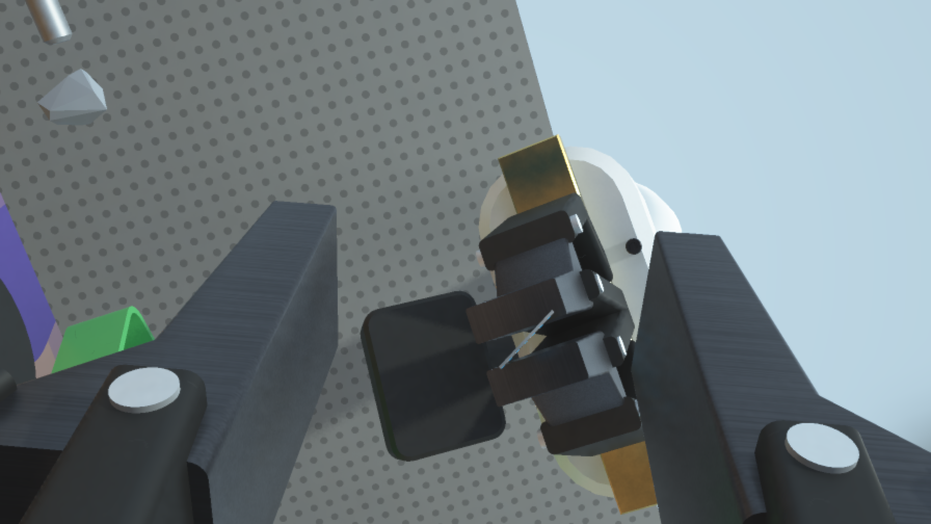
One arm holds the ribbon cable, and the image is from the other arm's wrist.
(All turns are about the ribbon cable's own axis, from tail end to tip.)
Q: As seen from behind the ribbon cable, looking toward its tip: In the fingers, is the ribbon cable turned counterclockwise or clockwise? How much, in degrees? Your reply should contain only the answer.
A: clockwise, 28°
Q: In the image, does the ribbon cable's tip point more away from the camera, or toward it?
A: toward
